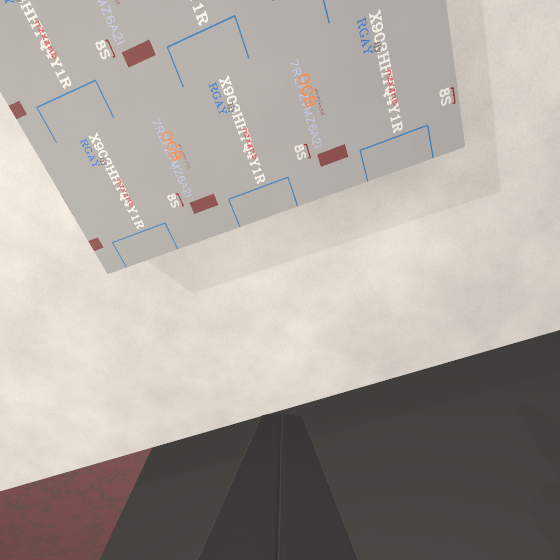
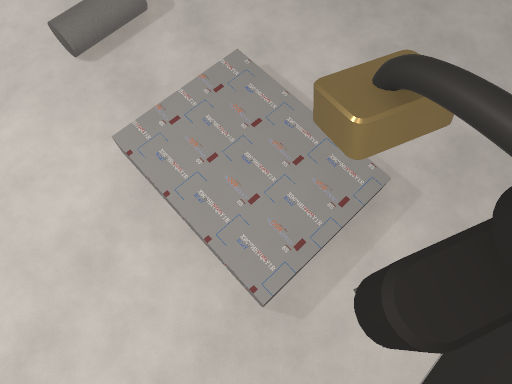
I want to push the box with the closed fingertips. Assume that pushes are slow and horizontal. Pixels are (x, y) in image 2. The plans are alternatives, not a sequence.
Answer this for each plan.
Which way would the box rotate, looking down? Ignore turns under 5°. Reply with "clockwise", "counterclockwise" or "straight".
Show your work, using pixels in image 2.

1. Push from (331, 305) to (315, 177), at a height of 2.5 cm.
Center of mass: (248, 164)
Looking along the push, its line passes 6.1 cm right of the center of mass.
Pushing on the right turns it counterclockwise.
Answer: counterclockwise

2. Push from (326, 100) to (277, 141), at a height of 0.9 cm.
Center of mass: (248, 164)
Looking along the push, its line passes 0.1 cm right of the center of mass.
That leaves almost no lever to turn it.
Answer: straight

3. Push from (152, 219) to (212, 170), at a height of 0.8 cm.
Center of mass: (248, 164)
Looking along the push, its line passes 2.2 cm left of the center of mass.
Pushing on the left turns it clockwise.
Answer: clockwise

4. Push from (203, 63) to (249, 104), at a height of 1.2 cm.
Center of mass: (248, 164)
Looking along the push, its line passes 4.9 cm left of the center of mass.
Pushing on the left turns it clockwise.
Answer: clockwise

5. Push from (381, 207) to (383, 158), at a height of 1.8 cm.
Center of mass: (248, 164)
Looking along the push, its line passes 12.7 cm right of the center of mass.
Pushing on the right turns it counterclockwise.
Answer: counterclockwise

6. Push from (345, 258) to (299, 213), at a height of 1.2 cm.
Center of mass: (248, 164)
Looking along the push, its line passes 0.1 cm right of the center of mass.
That leaves almost no lever to turn it.
Answer: straight

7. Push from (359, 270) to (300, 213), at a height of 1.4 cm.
Center of mass: (248, 164)
Looking along the push, its line passes 0.1 cm right of the center of mass.
That leaves almost no lever to turn it.
Answer: straight

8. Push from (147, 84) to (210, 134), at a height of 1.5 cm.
Center of mass: (248, 164)
Looking along the push, its line passes 0.1 cm right of the center of mass.
That leaves almost no lever to turn it.
Answer: straight
